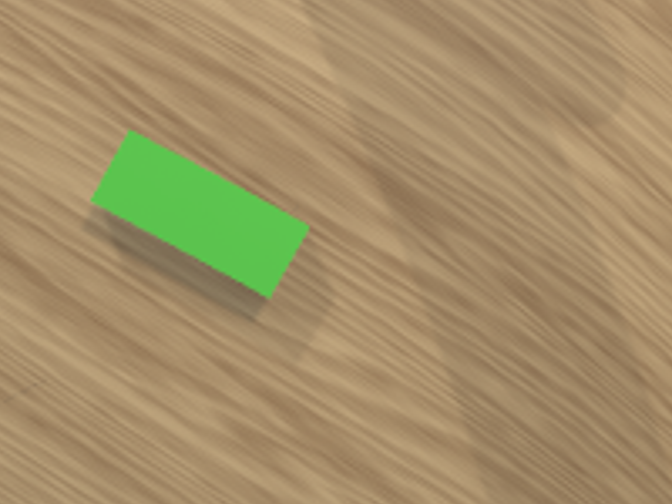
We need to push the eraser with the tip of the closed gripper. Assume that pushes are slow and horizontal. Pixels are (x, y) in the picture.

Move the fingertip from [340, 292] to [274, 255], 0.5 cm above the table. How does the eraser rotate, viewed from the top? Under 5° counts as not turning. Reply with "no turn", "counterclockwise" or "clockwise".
no turn
